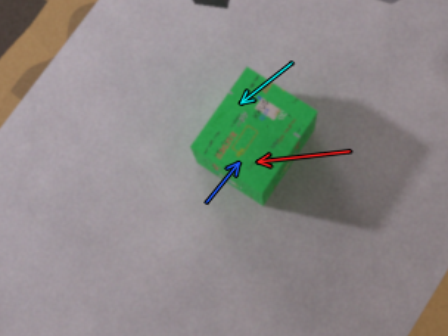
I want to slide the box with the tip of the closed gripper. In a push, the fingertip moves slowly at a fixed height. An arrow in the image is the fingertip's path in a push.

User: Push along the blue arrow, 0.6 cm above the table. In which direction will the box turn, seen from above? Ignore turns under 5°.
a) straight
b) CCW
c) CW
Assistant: a
